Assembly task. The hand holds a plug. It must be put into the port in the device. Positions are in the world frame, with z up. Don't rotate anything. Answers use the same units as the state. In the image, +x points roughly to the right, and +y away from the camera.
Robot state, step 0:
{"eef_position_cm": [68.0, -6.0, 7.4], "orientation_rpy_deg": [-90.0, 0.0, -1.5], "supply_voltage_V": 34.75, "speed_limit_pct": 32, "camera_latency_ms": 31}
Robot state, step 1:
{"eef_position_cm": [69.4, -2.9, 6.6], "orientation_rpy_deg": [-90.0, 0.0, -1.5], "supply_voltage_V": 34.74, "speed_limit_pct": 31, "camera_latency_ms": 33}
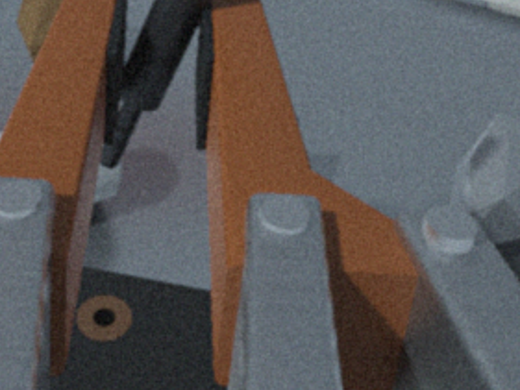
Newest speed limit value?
31%
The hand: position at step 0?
[68.0, -6.0, 7.4]
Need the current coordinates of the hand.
[69.4, -2.9, 6.6]
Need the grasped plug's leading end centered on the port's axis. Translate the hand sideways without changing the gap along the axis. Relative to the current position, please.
[0.1, 0.0, 0.0]
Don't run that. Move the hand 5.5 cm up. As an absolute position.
[69.4, -2.9, 12.1]
